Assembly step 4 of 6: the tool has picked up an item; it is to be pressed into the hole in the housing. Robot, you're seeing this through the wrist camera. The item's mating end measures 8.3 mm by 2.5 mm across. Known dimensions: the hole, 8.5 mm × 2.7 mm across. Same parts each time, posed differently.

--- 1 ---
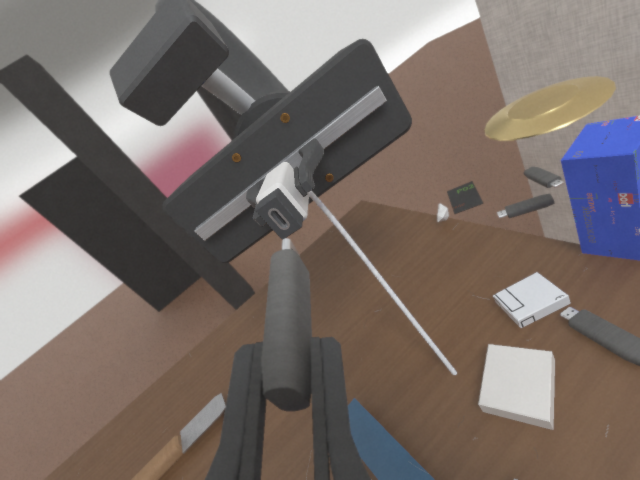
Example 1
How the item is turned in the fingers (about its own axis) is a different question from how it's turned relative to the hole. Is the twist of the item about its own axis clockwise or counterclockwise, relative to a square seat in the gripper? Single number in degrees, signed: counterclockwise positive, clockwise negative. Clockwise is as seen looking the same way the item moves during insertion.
+17
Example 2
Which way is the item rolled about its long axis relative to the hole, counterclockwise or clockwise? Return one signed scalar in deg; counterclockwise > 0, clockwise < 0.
-15
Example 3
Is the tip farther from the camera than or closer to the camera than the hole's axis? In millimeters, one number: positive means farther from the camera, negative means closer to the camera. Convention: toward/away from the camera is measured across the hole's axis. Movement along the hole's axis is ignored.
-7.2
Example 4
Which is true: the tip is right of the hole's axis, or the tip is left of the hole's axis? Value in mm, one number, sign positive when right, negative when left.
+5.7
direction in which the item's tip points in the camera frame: [-0.05, -0.66, 0.75]
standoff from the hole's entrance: 28.7 mm

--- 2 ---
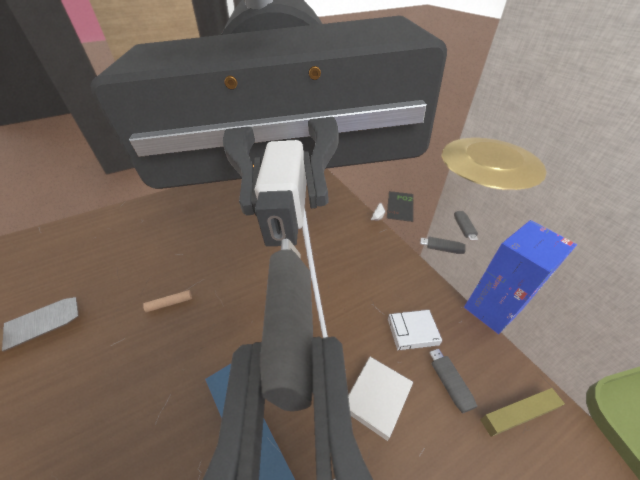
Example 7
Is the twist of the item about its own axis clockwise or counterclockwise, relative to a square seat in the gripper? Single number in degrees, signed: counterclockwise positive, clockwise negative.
+23
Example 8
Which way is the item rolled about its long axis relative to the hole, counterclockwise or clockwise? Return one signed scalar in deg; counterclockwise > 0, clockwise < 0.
+23
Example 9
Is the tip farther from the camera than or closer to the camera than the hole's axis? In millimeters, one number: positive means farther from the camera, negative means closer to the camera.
+0.1
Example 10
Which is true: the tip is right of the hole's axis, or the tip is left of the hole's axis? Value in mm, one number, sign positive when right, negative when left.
+4.9
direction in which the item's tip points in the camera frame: [-0.05, -0.66, 0.75]
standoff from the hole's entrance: 7.0 mm

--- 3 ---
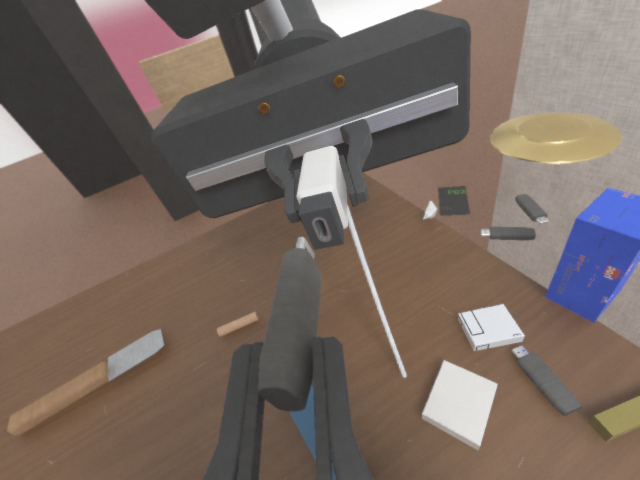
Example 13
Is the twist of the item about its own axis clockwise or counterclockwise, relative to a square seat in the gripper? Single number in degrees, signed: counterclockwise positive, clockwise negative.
+20
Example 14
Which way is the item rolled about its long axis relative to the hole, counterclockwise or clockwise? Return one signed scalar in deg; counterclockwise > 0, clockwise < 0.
+7
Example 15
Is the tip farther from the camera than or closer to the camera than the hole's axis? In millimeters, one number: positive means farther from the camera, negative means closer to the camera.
-1.2
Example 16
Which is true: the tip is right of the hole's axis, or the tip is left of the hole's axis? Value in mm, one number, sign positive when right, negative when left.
-4.3
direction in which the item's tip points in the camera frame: [0.07, -0.67, 0.74]
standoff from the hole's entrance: 9.4 mm
